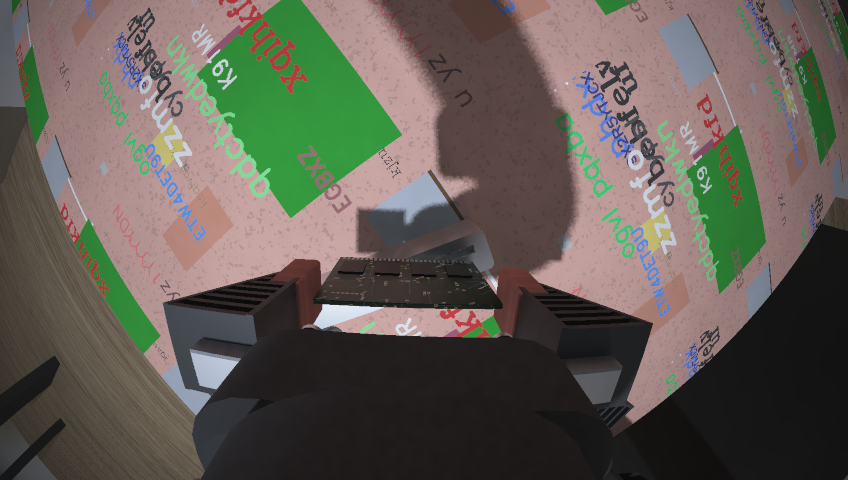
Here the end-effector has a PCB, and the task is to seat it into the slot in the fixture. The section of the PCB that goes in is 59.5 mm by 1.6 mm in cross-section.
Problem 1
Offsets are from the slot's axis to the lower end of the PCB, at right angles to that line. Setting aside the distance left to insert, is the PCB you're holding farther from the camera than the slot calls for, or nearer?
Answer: Nearer

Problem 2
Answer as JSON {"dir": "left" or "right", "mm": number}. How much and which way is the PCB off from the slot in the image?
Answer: {"dir": "left", "mm": 3}

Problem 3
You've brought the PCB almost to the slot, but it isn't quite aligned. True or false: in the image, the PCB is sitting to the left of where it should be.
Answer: True

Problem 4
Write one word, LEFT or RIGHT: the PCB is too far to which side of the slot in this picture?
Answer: LEFT

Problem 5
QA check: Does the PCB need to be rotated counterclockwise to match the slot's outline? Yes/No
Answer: Yes

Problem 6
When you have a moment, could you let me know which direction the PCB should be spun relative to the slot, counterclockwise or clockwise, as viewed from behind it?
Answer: Counterclockwise

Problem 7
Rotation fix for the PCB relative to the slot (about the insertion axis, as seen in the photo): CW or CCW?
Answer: CCW

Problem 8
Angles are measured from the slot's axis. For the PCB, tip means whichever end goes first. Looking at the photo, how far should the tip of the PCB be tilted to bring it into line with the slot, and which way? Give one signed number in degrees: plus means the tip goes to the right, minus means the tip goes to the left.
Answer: 2°
